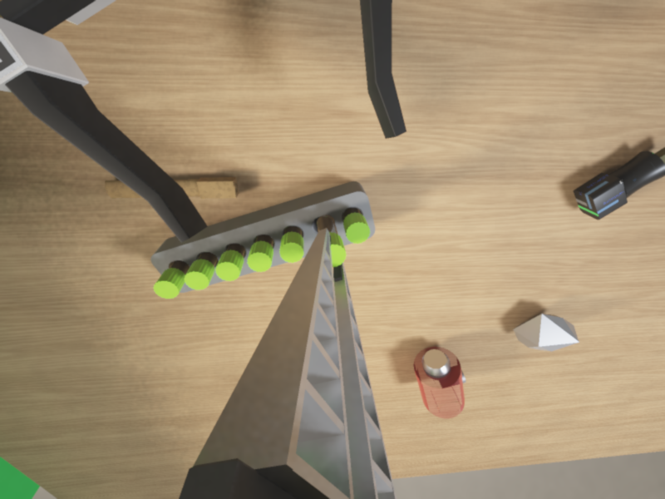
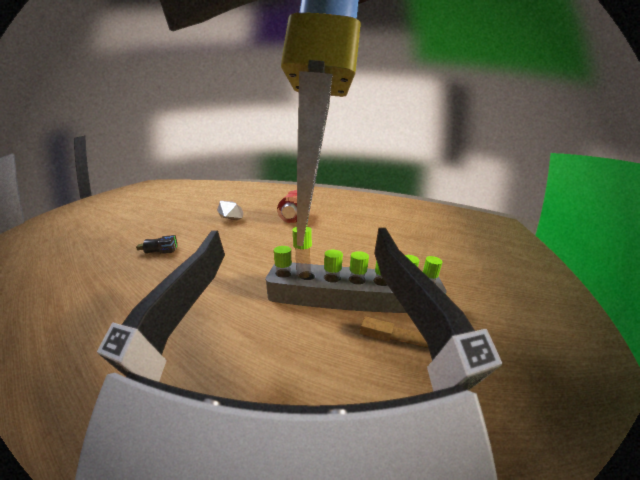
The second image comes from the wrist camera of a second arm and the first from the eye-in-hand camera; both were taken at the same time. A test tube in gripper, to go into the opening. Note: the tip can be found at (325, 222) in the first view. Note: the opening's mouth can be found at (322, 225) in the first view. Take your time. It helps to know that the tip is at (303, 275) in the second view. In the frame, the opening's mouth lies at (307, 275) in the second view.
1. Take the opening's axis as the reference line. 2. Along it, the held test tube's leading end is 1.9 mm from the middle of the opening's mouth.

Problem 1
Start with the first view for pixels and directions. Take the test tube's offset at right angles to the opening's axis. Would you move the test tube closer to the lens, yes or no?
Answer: No
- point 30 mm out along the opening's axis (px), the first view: (325, 247)
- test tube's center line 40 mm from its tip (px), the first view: (332, 253)
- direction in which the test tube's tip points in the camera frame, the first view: [-0.12, -0.52, 0.85]
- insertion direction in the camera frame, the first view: [-0.09, -0.52, 0.85]
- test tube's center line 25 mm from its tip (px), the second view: (302, 249)
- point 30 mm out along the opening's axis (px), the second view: (307, 245)
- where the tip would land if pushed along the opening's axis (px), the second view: (303, 276)
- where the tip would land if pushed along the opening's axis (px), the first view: (325, 220)
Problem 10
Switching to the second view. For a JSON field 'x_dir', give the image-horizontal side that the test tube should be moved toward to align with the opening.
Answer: right
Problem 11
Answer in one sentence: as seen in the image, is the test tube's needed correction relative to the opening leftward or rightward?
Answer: Its needed correction is rightward.
